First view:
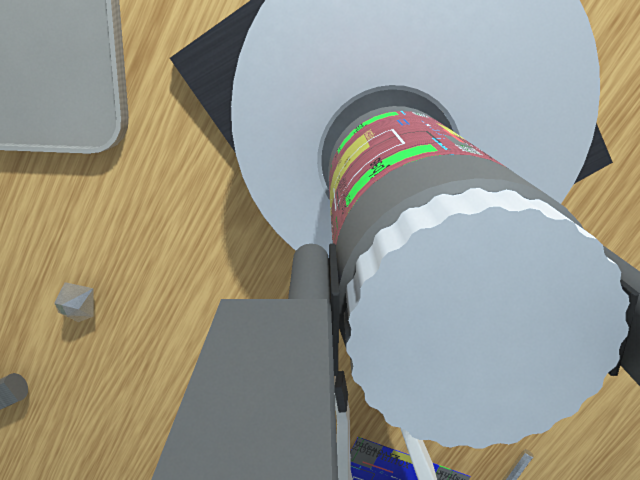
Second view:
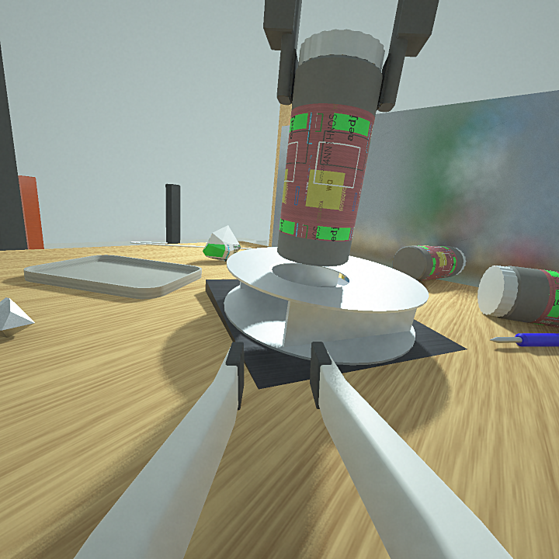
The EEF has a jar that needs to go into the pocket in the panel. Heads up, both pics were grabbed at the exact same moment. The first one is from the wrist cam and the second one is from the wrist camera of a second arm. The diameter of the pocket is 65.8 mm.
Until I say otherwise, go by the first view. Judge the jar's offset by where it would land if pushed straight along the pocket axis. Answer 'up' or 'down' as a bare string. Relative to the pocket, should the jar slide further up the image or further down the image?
up

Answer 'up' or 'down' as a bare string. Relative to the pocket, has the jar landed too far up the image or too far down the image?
down

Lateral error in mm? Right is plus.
-0.9 mm

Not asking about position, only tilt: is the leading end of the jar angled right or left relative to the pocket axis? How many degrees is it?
right, 1.0°
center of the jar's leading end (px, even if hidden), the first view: (391, 171)
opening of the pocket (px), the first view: (389, 160)
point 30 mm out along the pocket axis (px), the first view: (400, 176)
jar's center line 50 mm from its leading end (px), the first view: (410, 203)
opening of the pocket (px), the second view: (310, 272)
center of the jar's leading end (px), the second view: (311, 257)
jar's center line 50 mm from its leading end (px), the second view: (321, 193)
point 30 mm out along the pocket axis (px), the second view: (316, 237)
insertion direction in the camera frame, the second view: [-0.12, 0.94, 0.31]
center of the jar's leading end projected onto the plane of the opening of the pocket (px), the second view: (309, 273)
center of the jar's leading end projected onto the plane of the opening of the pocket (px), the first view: (387, 164)

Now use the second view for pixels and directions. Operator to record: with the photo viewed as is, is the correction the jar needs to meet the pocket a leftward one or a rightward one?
Rightward

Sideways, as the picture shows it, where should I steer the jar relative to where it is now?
Further right
